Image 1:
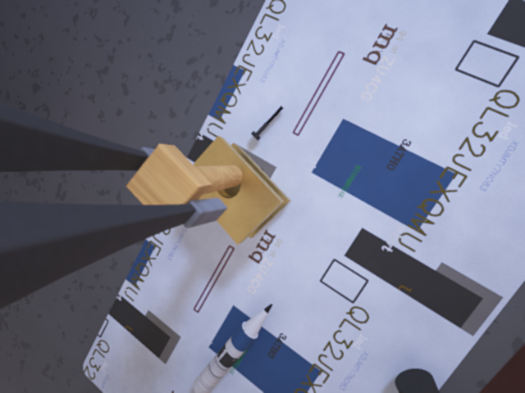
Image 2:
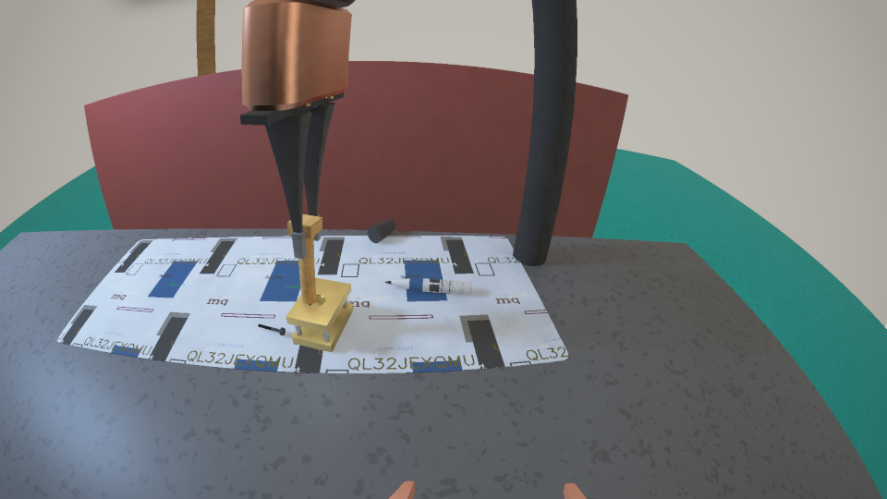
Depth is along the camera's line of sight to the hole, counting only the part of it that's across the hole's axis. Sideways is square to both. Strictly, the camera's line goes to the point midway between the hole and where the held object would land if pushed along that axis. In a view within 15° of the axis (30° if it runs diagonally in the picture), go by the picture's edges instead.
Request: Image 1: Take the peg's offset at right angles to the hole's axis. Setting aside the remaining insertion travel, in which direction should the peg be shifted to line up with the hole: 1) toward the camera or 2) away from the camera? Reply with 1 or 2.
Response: 2
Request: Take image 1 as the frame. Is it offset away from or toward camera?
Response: Toward
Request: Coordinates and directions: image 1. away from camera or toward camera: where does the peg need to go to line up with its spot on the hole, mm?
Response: away from camera, 2.3 mm
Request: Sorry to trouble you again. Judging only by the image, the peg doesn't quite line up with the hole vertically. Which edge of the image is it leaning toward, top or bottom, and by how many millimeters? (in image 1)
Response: Top, 5.8 mm
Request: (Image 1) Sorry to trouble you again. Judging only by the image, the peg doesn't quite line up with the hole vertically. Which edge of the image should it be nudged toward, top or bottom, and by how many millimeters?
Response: Bottom, 5.8 mm
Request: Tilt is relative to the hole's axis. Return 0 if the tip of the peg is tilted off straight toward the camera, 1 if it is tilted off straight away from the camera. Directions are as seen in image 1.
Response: 1
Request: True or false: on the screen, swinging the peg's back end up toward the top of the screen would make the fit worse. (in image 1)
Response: False
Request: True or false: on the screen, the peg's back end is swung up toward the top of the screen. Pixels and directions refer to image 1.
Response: False
